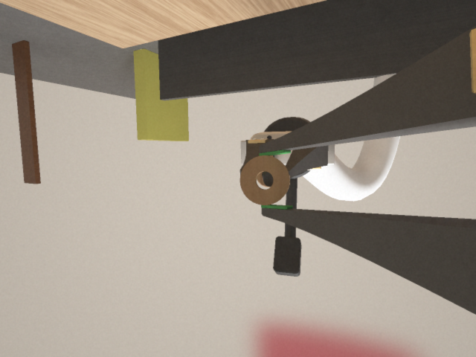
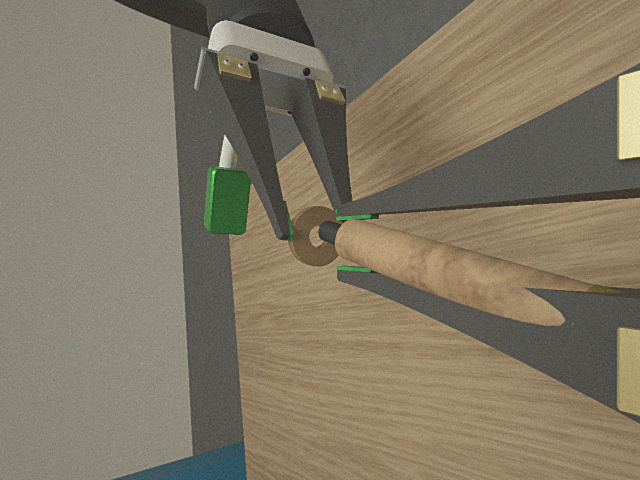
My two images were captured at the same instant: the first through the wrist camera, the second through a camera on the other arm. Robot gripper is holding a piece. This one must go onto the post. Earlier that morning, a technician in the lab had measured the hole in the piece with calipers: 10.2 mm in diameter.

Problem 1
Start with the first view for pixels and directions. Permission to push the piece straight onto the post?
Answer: No. Tilt the piece's tail end 10° to the right and 11° toward the bottom of the picture, pivoting on its leading end. Shift the piece 3.8 mm to the right and 0.5 mm toward the bottom of the picture. Then push it straight on.

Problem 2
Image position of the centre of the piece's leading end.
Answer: (265, 180)

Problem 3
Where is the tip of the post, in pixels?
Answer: (271, 179)

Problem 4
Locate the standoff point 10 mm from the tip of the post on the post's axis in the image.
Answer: (272, 183)

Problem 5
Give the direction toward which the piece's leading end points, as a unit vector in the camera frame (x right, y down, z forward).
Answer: [0.22, -0.01, 0.98]

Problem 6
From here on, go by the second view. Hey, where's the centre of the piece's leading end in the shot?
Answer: (319, 236)

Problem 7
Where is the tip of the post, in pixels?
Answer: (326, 230)

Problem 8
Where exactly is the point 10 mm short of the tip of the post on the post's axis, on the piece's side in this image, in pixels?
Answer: (312, 226)

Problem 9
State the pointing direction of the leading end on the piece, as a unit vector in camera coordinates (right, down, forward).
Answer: [0.45, 0.06, -0.89]

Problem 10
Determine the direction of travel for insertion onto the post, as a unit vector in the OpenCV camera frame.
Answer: [0.61, 0.24, -0.76]

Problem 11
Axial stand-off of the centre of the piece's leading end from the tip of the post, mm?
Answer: 5.1 mm

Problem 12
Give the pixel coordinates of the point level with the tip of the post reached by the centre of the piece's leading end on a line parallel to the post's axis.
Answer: (326, 238)

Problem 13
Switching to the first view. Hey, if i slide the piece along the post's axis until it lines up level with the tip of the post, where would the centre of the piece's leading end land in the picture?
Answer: (264, 178)
